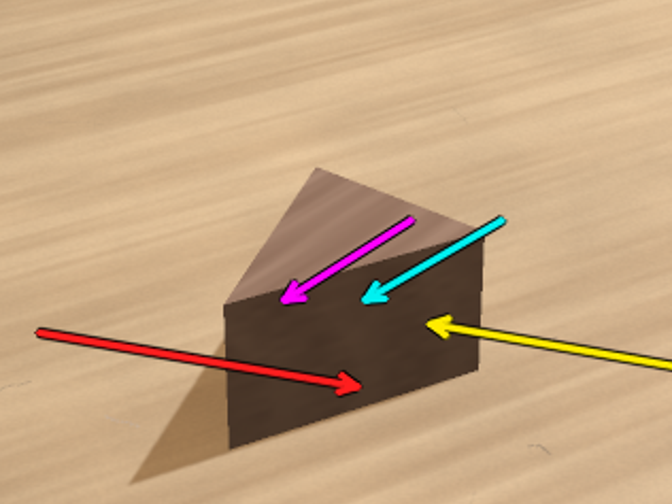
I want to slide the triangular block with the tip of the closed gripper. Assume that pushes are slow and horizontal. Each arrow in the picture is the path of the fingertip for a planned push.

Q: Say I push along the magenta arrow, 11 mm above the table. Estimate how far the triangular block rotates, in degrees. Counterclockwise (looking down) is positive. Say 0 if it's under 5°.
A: 53
